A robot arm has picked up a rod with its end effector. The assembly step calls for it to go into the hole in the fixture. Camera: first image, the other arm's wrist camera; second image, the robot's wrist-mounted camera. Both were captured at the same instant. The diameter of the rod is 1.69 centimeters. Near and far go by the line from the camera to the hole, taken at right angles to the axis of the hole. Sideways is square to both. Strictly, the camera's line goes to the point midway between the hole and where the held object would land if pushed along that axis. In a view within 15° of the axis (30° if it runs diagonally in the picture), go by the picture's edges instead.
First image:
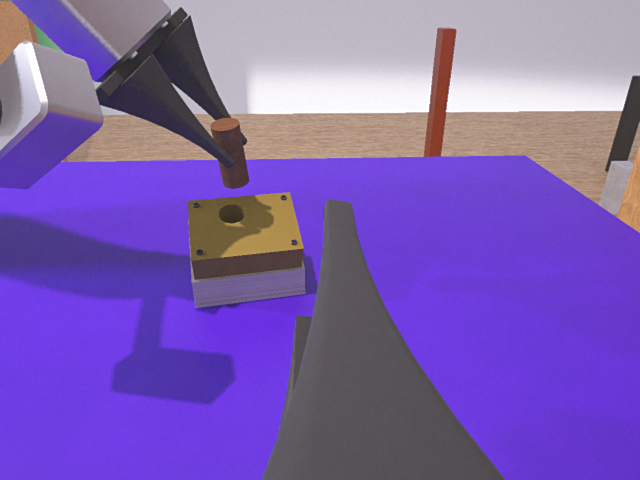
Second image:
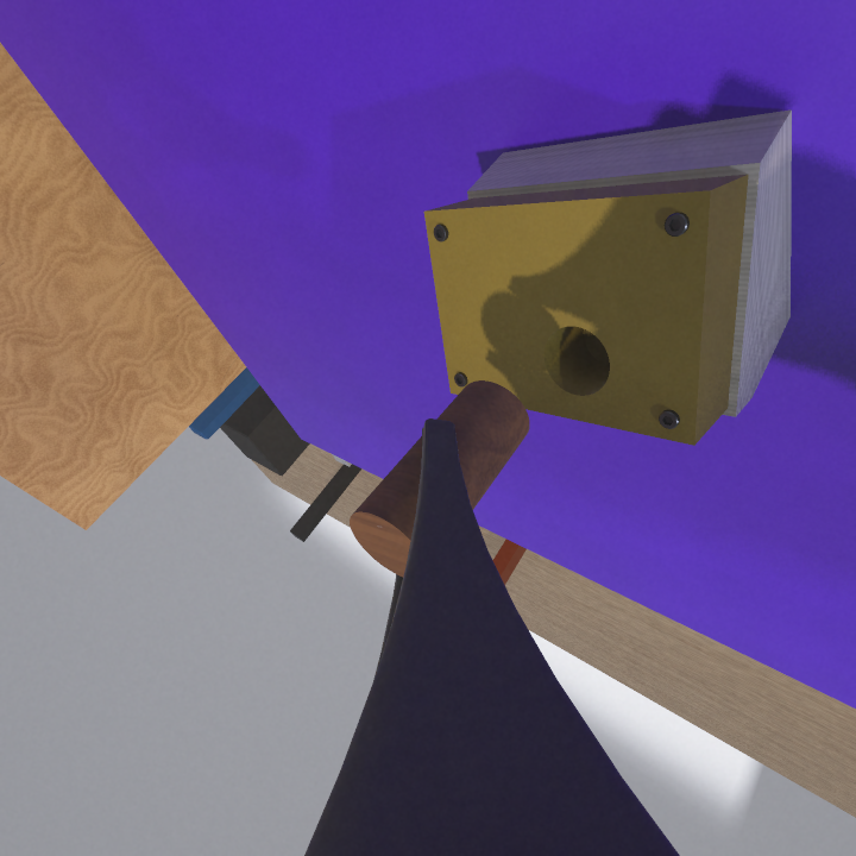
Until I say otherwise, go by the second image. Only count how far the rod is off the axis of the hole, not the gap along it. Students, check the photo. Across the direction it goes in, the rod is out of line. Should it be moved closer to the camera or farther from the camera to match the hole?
Closer
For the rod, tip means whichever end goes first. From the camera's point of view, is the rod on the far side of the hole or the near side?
The far side
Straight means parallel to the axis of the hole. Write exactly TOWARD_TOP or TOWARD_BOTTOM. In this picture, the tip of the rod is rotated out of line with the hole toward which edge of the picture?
TOWARD_TOP
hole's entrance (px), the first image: (231, 213)
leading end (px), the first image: (236, 181)
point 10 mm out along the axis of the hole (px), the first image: (231, 203)
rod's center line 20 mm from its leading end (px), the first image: (230, 153)
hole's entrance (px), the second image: (575, 361)
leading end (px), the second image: (494, 412)
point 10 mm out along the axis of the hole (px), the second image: (553, 376)
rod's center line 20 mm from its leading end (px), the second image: (445, 473)
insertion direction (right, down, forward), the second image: [0.67, -0.42, 0.61]
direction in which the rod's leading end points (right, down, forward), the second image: [0.54, -0.61, 0.57]
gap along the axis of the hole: 27.2 mm
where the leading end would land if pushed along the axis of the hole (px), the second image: (560, 368)
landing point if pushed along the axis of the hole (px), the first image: (237, 210)
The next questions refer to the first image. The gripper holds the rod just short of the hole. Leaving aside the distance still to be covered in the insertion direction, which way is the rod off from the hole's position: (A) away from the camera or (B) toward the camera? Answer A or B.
A
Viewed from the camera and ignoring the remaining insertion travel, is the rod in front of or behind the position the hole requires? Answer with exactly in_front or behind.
behind
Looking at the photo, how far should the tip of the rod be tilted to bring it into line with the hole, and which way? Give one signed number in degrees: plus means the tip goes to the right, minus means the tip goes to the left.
-7°
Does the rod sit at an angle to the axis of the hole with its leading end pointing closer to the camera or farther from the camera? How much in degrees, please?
12° closer
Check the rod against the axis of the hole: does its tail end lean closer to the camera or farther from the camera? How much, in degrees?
12° farther
